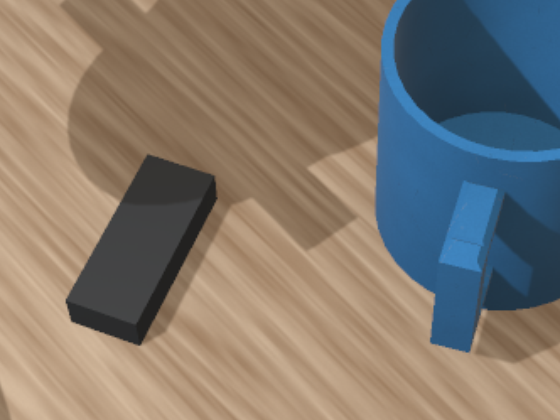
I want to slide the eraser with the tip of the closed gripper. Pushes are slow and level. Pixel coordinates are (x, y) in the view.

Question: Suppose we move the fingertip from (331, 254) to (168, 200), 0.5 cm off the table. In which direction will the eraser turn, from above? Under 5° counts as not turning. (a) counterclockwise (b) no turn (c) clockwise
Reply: a
